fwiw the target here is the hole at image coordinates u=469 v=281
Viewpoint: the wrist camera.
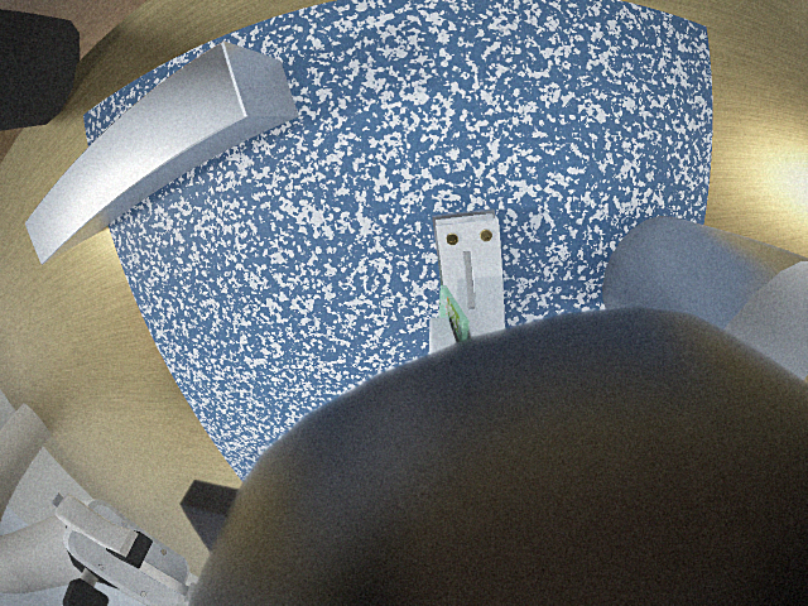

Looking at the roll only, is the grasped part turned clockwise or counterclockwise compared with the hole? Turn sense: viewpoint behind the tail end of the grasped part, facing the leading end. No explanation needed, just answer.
clockwise
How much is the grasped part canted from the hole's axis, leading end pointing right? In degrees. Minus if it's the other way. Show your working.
Leading end at [441, 313]
10 mm back along its center line: [446, 325]
If it were straight, that would be at [441, 325]
The difference has a component of 5.1 px right
At about 2.71 px/mm, that's 5.1 / 2.71 = 1.9 mm
Its tail end leans asin(1.9 / 10) = 11° that way, so its leading end points left
Answer: -11
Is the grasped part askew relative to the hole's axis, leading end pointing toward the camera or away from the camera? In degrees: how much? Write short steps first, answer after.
If it were straight, the grasped part would be seen about 25° from end-on
It's seen about 28° from end-on
Its tail end leans 28 - 25 = 3° away from the camera, so its leading end points toward the camera
Answer: toward, 3°
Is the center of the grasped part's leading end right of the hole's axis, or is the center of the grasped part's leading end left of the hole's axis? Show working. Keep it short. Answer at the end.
Leading end at [441, 313], hole at [469, 281]
Gap along the axis ≈ 5.0 mm
Pushed straight in, it lands at [441, 308]
Its miss has a component of 32.8 px left
Scale that way ≈ 2.49 px/mm
Offset = 32.8 / 2.49 = 13.2 mm
Answer: left
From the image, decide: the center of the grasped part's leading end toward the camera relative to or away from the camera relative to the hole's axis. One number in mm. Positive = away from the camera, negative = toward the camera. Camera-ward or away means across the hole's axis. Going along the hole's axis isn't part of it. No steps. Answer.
+9.6
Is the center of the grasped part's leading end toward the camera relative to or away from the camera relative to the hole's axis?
away
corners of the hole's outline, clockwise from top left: [463, 251], [470, 251], [475, 309], [469, 310]
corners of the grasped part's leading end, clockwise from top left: [440, 285], [445, 285], [441, 340], [436, 340]
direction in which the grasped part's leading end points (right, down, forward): [-0.11, -0.39, 0.91]
